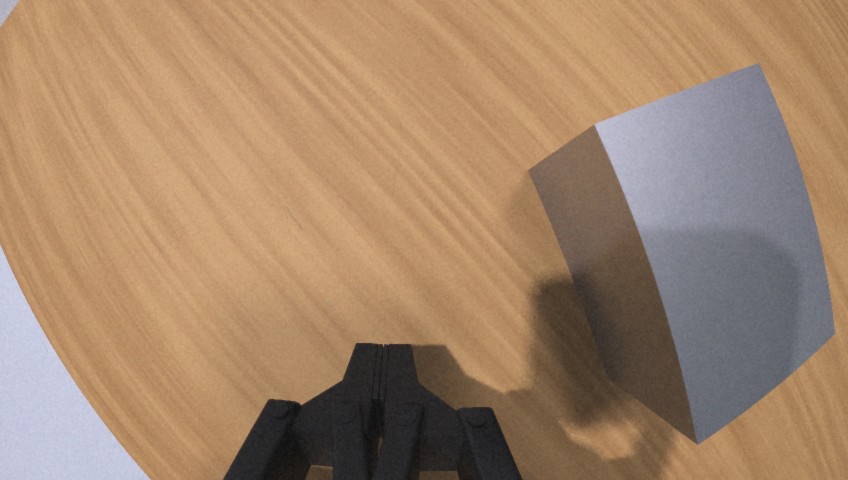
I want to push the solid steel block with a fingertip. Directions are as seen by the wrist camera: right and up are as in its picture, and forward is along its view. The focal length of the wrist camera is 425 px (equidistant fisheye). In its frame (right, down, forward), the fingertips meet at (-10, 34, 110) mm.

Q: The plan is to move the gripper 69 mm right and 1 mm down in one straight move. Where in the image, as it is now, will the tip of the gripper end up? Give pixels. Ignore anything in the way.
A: (628, 362)

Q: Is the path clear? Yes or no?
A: No
